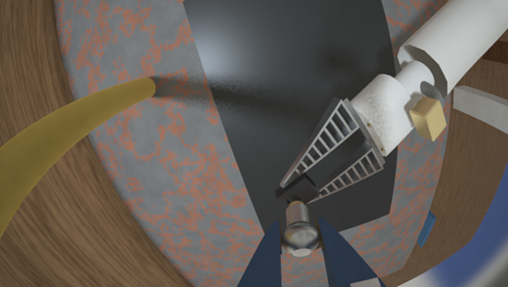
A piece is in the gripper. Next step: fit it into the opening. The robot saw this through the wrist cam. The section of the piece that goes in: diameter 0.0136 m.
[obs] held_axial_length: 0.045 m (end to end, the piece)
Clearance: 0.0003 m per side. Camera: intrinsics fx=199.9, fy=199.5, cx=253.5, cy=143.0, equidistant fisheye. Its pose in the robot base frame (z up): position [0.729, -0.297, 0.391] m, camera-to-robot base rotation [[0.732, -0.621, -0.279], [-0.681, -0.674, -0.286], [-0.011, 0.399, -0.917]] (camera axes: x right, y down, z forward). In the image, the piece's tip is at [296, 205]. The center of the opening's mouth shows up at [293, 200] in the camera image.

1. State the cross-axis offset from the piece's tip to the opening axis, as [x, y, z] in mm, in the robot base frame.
[-8.5, -14.3, 0.3]
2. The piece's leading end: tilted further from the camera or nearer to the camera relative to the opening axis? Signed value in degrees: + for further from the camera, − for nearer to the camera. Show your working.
Leading end at [296, 205]
30 mm back along its center line: [299, 235]
If it were straight, that would be at [302, 231]
The difference has a component of 3.8 px further from the camera
At about 0.83 px/mm, that's 3.8 / 0.83 = 4.6 mm
Its tail end leans asin(4.6 / 30) = 9° that way, so its leading end points nearer to the camera
Final answer: -9
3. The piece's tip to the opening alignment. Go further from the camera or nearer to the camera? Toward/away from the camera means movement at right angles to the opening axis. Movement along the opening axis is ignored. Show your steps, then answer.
Leading end at [296, 205], opening at [293, 200]
Gap along the axis ≈ 27.2 mm
Pushed straight in, it lands at [292, 187]
Its miss has a component of 12.9 px nearer to the camera
Scale that way ≈ 0.78 px/mm
Offset = 12.9 / 0.78 = 16.5 mm
Final answer: further
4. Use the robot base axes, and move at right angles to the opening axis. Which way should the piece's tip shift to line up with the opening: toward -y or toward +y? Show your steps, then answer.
Move to the right ≈ -1.2 mm, along [0.89, -0.45, 0.01]
Move further from the camera ≈ 16.6 mm, along [-0.45, -0.89, 0.02]
y: -1.2 × -0.45 + 16.6 × -0.89 = -14.2 mm
Final answer: -y
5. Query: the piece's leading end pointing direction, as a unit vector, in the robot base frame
[0.13, 0.09, -0.99]
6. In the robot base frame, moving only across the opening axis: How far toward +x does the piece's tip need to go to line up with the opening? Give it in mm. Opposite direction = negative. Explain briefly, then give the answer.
Move to the right ≈ -1.2 mm, along [0.89, -0.45, 0.01]
Move further from the camera ≈ 16.6 mm, along [-0.45, -0.89, 0.02]
x: -1.2 × 0.89 + 16.6 × -0.45 = -8.5 mm
Final answer: -8.5
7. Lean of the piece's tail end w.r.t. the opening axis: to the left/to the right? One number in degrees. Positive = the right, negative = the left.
-4
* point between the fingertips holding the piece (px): [298, 221]
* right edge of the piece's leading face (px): [303, 204]
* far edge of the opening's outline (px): [294, 205]
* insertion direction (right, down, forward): [0.02, -0.39, 0.92]
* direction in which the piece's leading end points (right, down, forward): [0.05, -0.54, 0.84]
